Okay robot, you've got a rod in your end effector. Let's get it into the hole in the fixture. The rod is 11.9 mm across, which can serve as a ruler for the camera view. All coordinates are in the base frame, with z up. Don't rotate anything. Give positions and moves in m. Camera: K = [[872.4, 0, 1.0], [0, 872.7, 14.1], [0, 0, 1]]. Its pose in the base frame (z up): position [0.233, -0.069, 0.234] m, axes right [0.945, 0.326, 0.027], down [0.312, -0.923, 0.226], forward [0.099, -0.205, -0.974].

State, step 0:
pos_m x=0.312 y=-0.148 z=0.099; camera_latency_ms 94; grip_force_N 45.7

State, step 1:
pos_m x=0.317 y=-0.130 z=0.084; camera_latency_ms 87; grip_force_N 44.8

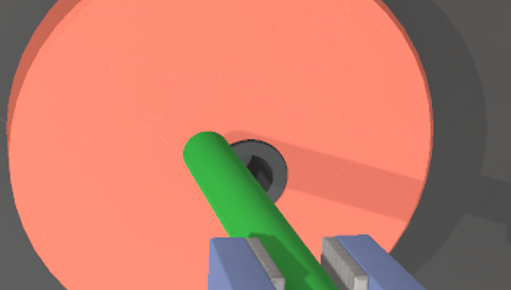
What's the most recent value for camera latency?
87 ms
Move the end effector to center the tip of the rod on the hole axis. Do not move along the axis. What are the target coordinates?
x=0.333 y=-0.135 z=0.084
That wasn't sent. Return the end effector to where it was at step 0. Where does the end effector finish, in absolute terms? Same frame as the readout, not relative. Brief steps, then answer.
Now at x=0.317 y=-0.130 z=0.084
Move by x=-0.005 y=-0.018 z=0.015
x: 0.317 - 0.005 = 0.312
y: -0.130 - 0.018 = -0.148
z: 0.084 + 0.015 = 0.099
Answer: x=0.312 y=-0.148 z=0.099
